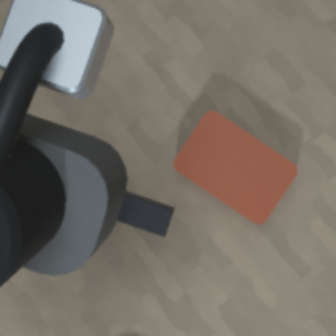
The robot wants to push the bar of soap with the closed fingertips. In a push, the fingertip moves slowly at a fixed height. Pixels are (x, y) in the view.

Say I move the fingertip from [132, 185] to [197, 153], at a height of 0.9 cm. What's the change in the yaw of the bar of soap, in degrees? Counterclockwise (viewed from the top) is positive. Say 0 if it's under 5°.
-16
